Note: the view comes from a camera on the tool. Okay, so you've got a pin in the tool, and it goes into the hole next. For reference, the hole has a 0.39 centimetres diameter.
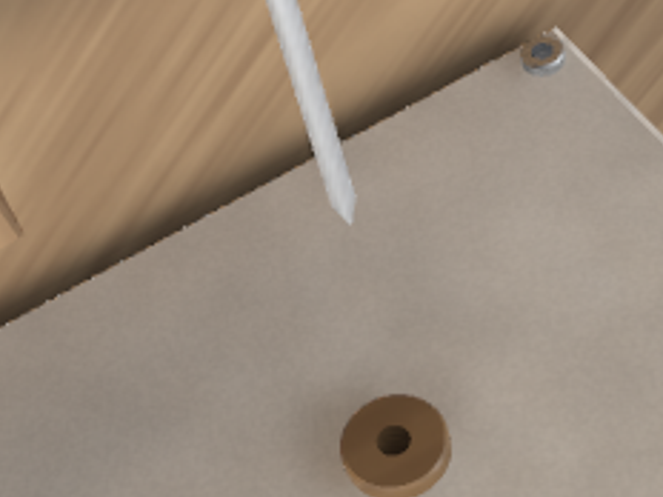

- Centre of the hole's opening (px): (393, 440)
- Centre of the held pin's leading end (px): (350, 223)
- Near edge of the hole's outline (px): (398, 455)
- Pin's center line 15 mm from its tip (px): (317, 118)
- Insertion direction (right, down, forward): [0.19, 0.61, 0.77]
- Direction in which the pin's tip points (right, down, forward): [0.19, 0.61, 0.77]
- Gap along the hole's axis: 38.5 mm
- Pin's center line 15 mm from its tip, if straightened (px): (317, 118)
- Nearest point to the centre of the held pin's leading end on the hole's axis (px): (326, 237)
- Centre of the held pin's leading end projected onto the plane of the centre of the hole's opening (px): (413, 428)
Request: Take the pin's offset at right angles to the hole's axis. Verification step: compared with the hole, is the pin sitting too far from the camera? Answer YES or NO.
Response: YES
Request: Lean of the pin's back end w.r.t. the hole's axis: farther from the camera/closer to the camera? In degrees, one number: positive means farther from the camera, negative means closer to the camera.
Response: 0.0
